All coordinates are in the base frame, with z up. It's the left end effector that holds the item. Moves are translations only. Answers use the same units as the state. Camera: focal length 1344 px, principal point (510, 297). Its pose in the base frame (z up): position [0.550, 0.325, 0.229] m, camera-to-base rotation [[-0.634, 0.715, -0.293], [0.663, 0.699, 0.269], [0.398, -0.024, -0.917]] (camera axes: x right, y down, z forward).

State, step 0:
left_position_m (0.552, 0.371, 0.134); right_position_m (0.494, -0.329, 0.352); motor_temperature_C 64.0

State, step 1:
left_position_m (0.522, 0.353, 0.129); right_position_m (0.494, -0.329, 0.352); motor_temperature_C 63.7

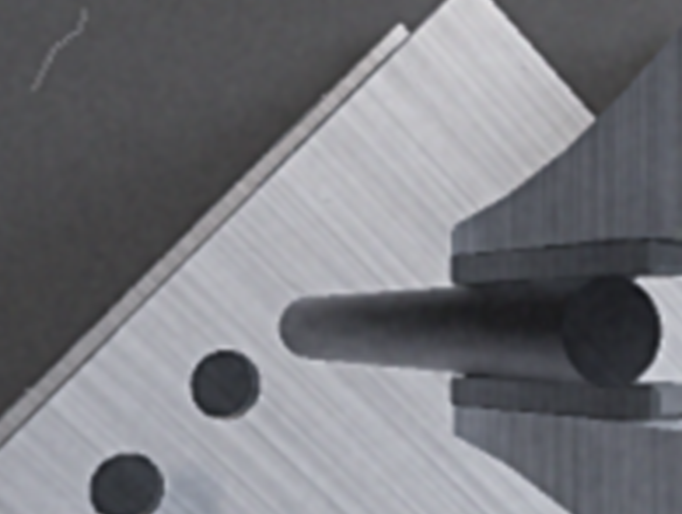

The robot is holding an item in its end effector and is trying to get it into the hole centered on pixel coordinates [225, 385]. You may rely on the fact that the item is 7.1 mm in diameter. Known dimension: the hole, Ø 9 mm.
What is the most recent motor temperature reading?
63.7 C
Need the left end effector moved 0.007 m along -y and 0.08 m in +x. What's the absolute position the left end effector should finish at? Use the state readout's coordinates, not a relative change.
(0.602, 0.346, 0.129)
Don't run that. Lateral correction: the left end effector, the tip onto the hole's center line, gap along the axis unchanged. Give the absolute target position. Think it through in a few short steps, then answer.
Now at (0.522, 0.353, 0.129)
Move by (0.009, 0.001, 0.000)
x: 0.522 + 0.009 = 0.531
y: 0.353 + 0.001 = 0.354
z: 0.129 + 0.000 = 0.129
Final answer: (0.531, 0.354, 0.129)
